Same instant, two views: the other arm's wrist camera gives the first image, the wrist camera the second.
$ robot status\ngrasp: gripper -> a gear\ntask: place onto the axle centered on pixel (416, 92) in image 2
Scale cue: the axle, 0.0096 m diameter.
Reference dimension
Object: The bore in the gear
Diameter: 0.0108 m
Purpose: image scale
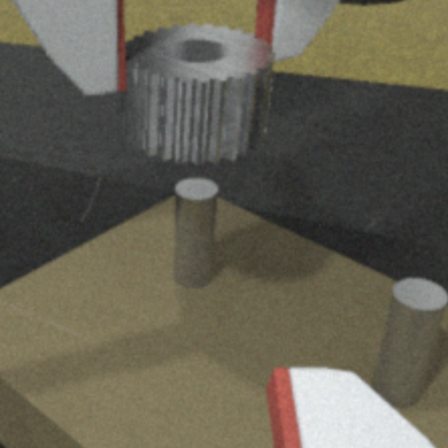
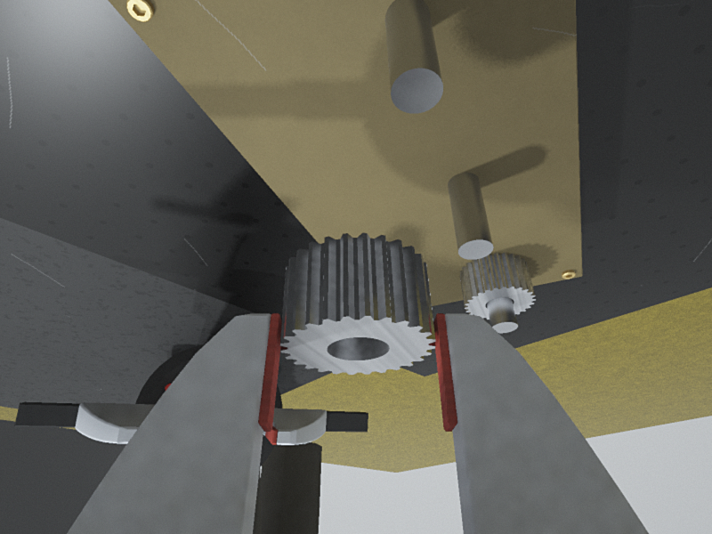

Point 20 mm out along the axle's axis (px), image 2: [427, 170]
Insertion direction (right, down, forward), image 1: [0.05, 0.80, 0.60]
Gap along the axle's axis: 26.5 mm
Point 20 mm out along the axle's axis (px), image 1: [200, 107]
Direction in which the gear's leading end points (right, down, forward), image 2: [-0.02, -0.85, 0.53]
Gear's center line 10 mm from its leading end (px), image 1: [195, 78]
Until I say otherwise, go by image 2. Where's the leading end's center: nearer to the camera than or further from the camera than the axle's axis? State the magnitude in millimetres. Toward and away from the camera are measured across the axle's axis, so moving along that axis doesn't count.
19.6 mm further
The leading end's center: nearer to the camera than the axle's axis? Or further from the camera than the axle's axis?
Further
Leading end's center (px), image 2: [356, 274]
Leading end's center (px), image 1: [192, 129]
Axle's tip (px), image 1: [196, 188]
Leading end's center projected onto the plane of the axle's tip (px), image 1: [188, 246]
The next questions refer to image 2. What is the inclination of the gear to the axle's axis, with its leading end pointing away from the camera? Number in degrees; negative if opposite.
-1.1
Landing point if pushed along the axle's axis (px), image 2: [355, 173]
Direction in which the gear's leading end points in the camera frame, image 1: [0.03, 0.80, 0.61]
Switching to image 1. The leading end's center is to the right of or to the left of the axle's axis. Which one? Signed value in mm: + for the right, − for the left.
-1.3
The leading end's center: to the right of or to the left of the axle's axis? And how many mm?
1.3 mm left
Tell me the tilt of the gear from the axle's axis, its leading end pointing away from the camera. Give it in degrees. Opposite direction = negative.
0.6
